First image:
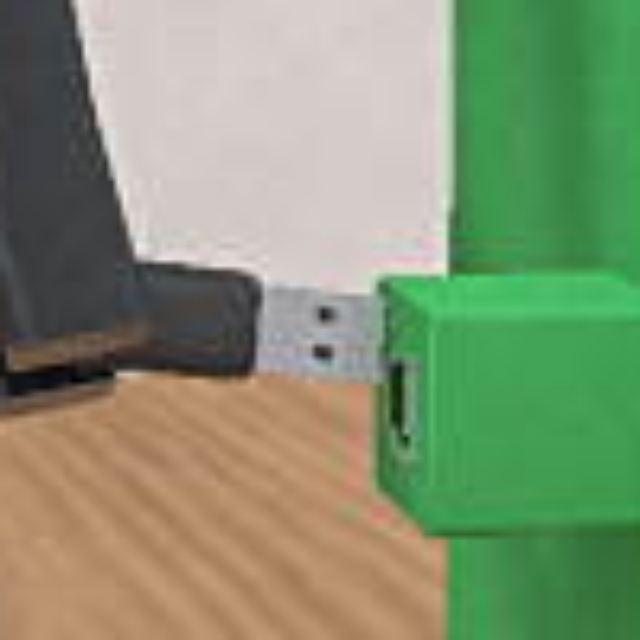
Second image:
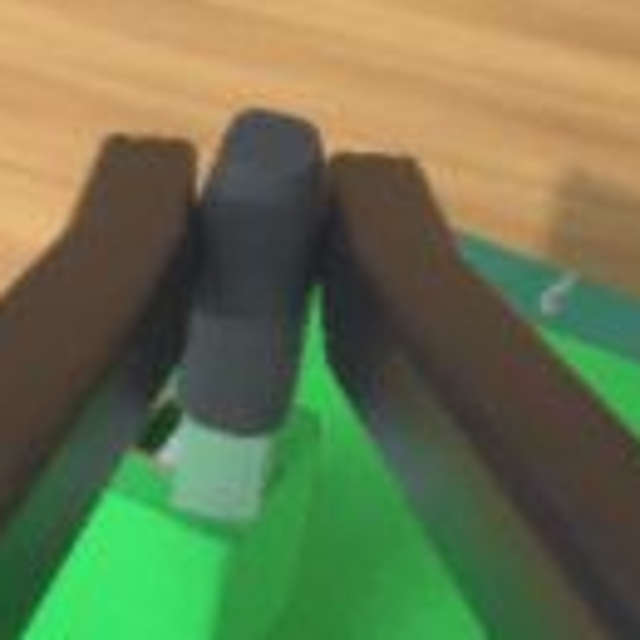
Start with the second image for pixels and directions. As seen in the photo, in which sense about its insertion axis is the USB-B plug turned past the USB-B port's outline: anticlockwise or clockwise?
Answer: anticlockwise

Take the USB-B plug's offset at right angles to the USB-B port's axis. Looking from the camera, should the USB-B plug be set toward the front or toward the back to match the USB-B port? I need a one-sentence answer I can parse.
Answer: It should be set toward the back.

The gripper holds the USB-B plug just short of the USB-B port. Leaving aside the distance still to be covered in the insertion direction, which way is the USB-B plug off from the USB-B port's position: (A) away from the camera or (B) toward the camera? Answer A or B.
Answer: B

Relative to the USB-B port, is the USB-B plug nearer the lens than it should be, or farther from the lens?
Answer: Nearer

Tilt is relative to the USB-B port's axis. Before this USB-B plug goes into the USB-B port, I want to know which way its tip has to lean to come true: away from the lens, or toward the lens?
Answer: Toward the lens

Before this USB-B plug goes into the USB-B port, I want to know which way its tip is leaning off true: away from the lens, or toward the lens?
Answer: Away from the lens

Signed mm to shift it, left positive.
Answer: 4.5 mm
